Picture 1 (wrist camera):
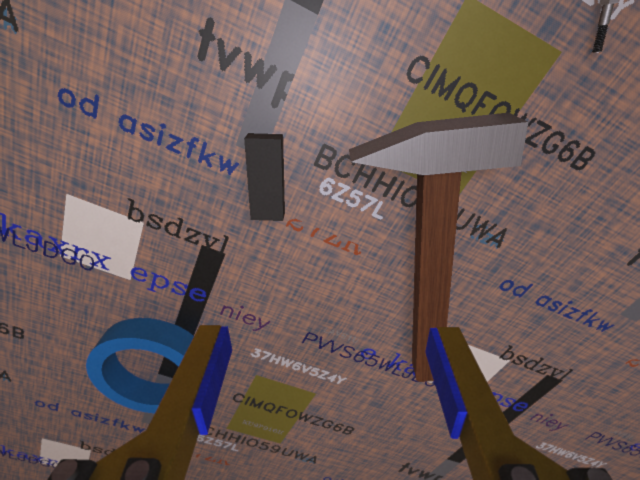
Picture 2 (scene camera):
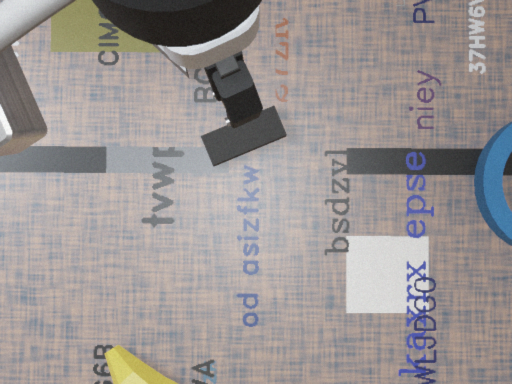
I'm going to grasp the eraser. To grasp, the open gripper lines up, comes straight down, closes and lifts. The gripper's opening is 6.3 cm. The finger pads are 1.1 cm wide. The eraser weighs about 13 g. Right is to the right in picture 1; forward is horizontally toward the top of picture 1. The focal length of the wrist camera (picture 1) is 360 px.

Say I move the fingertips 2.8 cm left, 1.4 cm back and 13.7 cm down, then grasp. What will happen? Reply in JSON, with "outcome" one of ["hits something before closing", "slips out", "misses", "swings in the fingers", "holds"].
{"outcome": "misses"}

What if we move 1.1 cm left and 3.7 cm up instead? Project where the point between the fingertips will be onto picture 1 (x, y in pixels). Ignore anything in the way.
(281, 455)

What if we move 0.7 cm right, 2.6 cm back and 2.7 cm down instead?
(344, 336)

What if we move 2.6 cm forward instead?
(329, 273)

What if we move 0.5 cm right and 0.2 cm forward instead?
(342, 334)

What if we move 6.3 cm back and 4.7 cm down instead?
(327, 357)

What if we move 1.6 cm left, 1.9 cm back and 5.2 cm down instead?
(293, 284)

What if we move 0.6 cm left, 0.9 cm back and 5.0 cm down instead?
(314, 270)

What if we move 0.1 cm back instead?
(328, 341)
